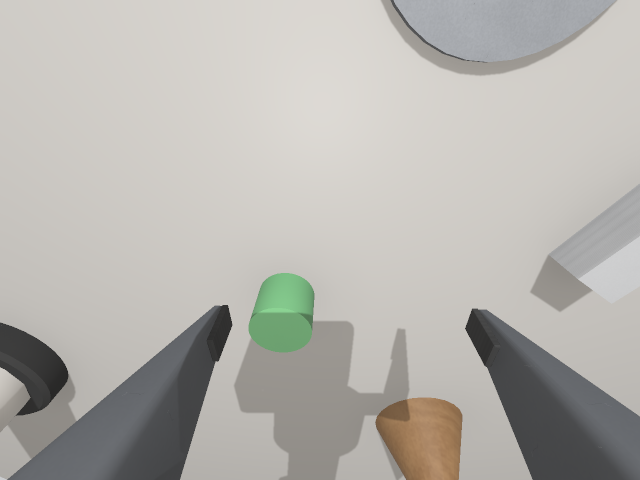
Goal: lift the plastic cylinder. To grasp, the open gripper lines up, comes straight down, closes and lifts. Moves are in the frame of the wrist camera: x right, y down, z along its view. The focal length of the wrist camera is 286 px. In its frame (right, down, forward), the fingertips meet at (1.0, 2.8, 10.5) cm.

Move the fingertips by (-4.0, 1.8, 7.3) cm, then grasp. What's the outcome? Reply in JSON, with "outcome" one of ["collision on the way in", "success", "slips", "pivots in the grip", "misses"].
{"outcome": "success"}

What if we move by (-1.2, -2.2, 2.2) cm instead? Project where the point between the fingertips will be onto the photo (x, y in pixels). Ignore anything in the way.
(316, 254)

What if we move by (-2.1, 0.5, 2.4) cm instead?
(296, 312)

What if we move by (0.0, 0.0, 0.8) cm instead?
(345, 310)

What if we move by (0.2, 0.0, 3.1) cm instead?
(344, 299)

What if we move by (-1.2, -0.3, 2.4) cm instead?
(316, 295)

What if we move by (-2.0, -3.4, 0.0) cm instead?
(293, 222)

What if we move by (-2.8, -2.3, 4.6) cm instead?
(287, 250)

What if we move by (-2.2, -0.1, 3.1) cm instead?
(296, 296)
